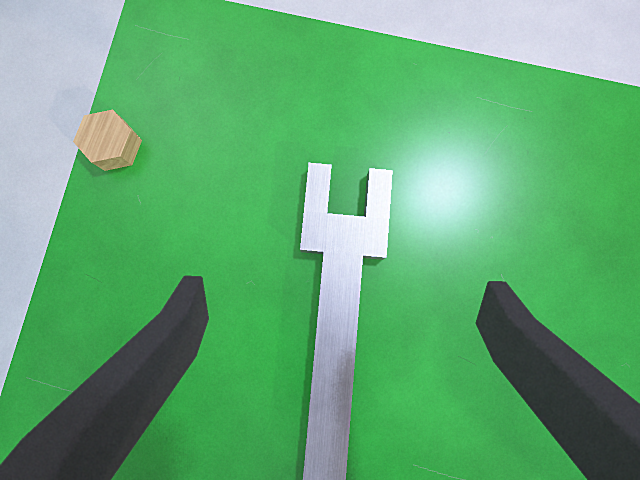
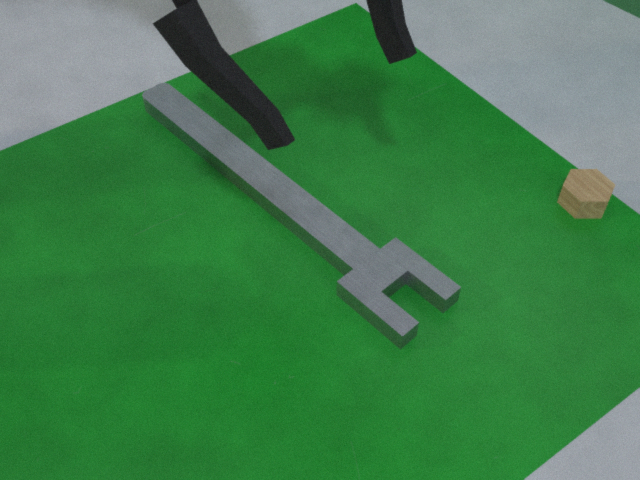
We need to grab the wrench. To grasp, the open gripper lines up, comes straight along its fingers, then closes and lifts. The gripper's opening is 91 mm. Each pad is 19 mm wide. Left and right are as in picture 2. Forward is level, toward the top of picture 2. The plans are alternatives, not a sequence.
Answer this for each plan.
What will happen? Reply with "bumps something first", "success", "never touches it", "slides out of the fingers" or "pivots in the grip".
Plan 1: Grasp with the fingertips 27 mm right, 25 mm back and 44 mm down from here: never touches it
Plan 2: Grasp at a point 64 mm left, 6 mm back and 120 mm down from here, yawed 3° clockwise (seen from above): bumps something first
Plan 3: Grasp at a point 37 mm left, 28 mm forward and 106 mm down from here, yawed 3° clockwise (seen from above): success
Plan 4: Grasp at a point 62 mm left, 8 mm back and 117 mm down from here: bumps something first
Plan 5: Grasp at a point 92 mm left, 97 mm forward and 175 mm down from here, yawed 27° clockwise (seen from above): bumps something first
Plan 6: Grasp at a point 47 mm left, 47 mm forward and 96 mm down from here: never touches it
